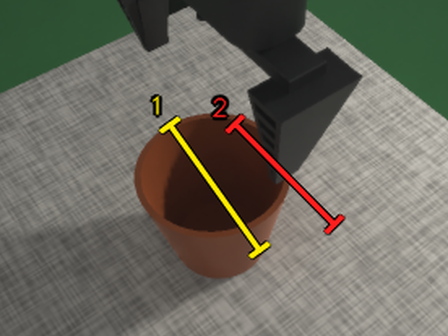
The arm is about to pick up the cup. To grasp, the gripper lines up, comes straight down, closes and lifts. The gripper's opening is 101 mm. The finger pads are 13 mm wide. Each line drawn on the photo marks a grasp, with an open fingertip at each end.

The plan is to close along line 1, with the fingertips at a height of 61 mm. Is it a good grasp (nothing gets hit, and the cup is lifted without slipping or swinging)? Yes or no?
Yes
